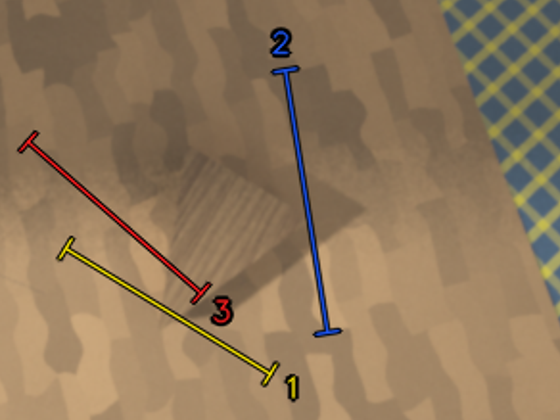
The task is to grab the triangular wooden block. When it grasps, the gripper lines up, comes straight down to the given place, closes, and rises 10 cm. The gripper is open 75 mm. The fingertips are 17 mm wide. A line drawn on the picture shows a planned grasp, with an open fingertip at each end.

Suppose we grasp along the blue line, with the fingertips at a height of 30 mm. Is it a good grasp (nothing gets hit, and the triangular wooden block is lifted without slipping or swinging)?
No.
